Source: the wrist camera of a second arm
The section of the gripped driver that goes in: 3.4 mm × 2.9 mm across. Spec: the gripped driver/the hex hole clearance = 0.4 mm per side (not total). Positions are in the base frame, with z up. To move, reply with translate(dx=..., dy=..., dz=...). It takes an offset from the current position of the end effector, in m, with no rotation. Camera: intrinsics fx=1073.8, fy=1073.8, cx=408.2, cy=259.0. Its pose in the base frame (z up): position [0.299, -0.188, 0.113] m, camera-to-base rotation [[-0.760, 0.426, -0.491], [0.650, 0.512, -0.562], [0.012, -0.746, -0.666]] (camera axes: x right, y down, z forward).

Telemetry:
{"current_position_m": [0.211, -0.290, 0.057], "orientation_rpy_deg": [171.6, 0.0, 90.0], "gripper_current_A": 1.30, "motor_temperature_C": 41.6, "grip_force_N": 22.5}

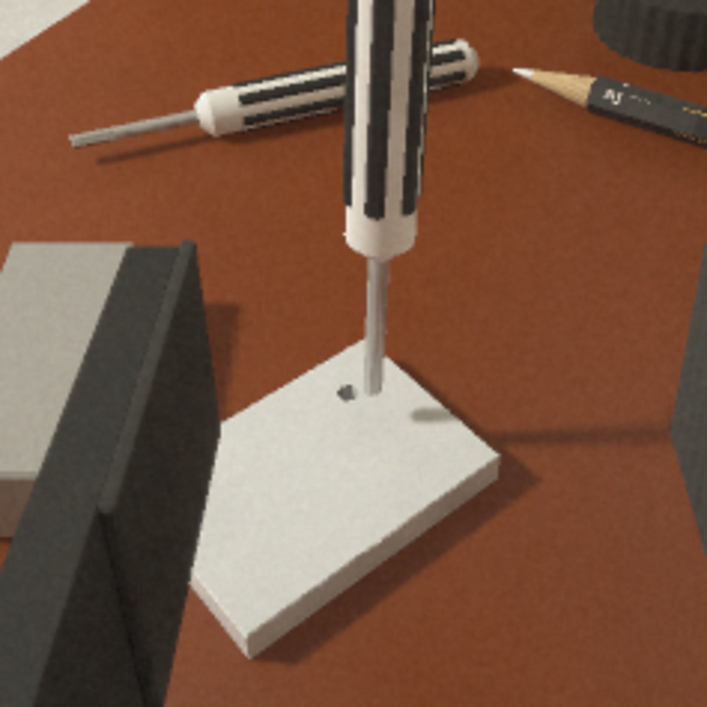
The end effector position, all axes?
[0.211, -0.290, 0.057]
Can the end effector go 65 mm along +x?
translate(dx=0.065, dy=0.000, dz=0.000)
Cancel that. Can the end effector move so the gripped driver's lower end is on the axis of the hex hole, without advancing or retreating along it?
translate(dx=0.000, dy=-0.007, dz=0.000)
